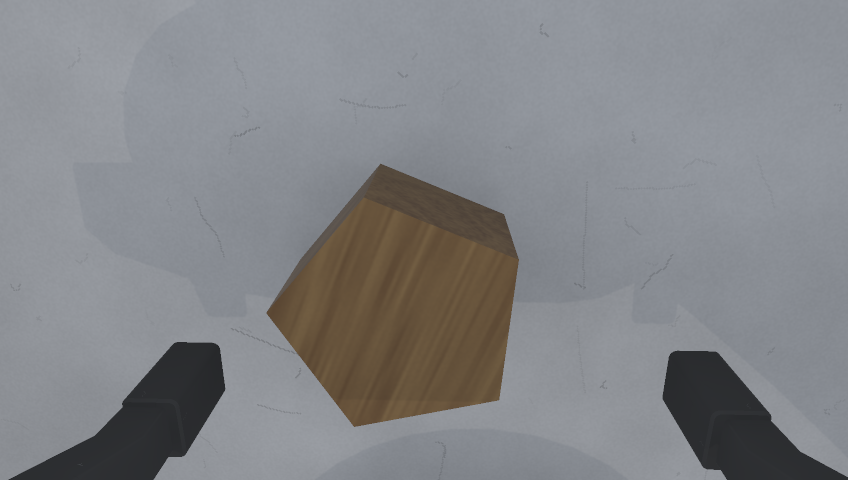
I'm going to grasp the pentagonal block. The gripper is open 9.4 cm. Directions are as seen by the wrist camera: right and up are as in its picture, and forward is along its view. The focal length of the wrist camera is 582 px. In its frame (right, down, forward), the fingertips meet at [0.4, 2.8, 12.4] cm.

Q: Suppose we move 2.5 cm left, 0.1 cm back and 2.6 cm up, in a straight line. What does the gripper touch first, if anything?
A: Nothing

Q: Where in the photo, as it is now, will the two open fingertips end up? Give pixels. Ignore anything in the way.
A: [107, 246] and [549, 251]
